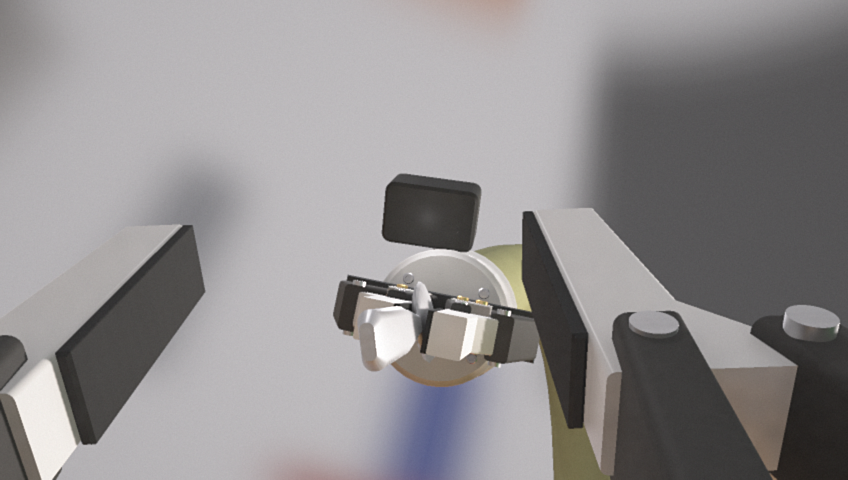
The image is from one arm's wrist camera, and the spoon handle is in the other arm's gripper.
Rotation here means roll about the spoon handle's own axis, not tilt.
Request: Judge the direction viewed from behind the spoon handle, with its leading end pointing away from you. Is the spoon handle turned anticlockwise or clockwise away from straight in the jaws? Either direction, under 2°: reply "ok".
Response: clockwise
